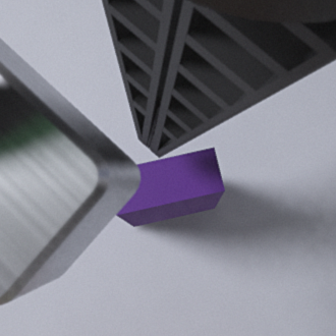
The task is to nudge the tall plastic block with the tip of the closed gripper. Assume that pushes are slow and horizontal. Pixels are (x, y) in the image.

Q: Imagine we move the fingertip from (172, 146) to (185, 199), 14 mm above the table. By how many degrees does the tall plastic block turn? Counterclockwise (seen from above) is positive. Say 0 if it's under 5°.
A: -42
